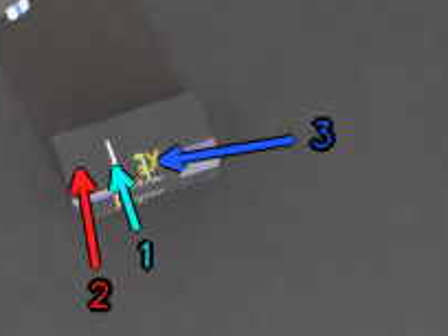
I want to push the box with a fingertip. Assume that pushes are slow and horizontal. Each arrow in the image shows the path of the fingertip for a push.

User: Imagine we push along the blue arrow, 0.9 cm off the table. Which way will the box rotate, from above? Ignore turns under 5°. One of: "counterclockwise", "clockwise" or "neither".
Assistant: neither
